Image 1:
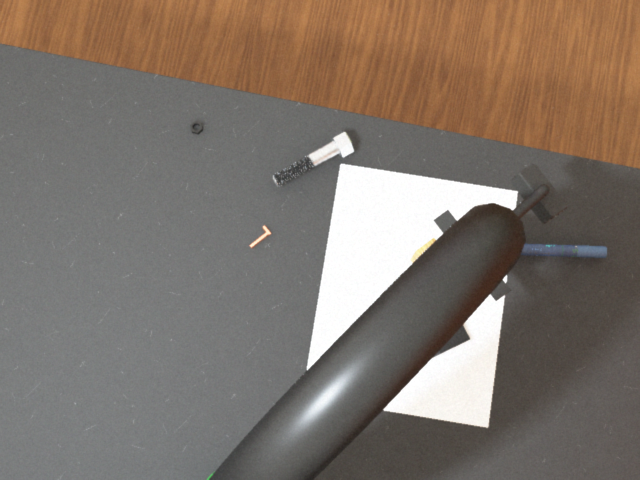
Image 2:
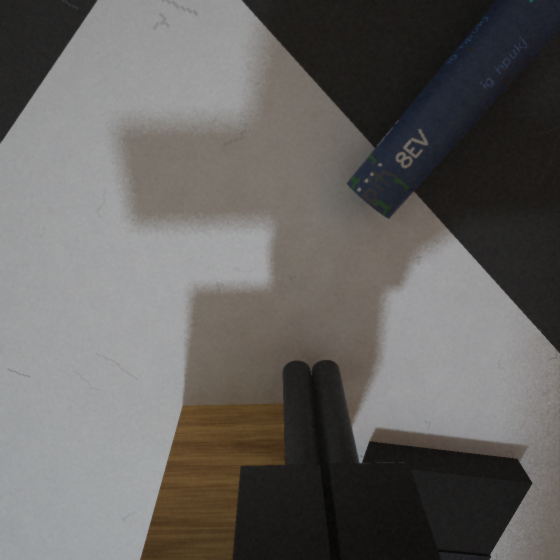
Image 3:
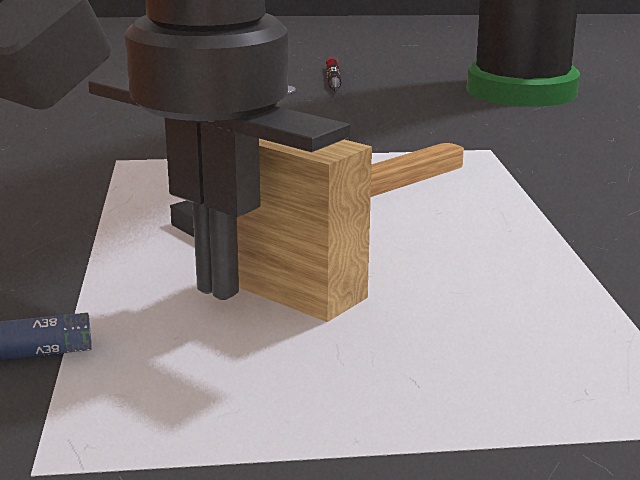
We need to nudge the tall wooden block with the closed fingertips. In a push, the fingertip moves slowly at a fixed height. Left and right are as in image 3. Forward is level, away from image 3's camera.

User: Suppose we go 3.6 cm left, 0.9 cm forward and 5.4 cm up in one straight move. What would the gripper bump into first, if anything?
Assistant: Nothing
